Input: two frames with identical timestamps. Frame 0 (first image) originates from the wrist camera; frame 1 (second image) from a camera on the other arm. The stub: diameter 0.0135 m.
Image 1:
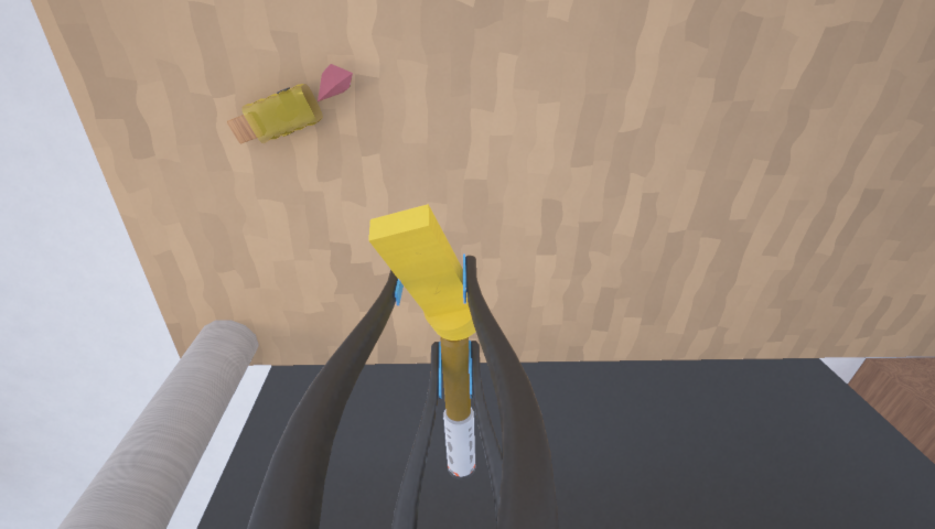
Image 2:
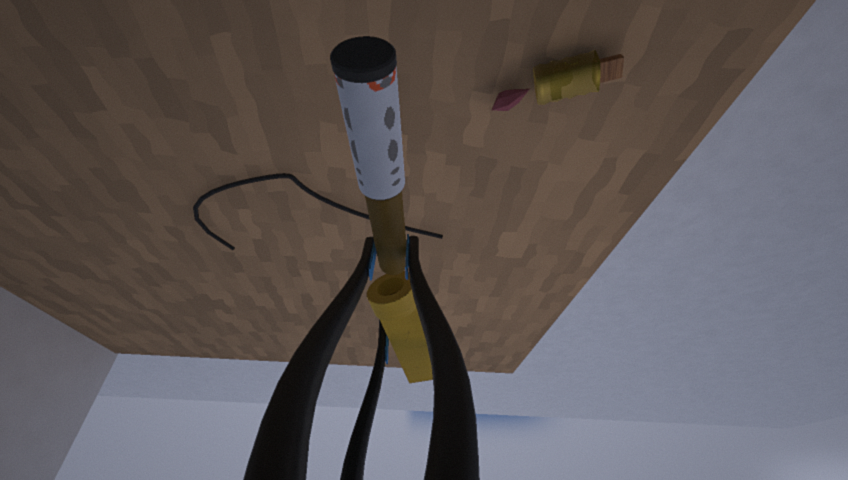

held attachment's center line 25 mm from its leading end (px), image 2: [405, 322]
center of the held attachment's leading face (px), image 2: [390, 286]
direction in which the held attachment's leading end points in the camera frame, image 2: [-0.28, -0.83, -0.49]
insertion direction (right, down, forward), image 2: [-0.01, -0.58, -0.82]
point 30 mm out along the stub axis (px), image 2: [398, 293]
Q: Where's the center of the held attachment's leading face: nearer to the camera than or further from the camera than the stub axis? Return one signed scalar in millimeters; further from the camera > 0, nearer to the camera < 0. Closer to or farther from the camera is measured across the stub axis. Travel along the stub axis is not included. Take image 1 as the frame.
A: -3.6
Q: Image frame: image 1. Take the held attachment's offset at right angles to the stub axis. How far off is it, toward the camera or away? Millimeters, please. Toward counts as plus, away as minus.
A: +3.6 mm
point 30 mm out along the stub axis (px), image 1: [451, 282]
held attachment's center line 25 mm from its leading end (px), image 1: [440, 286]
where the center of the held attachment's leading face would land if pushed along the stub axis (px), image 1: [459, 340]
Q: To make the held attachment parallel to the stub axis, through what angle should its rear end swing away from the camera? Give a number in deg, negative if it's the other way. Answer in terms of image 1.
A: 24
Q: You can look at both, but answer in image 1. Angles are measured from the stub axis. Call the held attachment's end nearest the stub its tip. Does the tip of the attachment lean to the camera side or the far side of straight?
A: It leans to the far side, by 24°.
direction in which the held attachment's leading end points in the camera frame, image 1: [0.28, 0.55, 0.79]
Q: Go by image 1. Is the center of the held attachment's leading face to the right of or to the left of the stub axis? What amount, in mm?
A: 2.5 mm right
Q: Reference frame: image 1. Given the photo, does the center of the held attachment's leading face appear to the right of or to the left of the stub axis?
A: right
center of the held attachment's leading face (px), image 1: [458, 314]
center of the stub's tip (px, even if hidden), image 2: [393, 264]
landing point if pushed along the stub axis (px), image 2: [387, 270]
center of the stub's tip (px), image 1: [454, 335]
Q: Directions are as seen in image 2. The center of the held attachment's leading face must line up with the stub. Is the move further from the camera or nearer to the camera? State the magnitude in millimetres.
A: 3.0 mm further
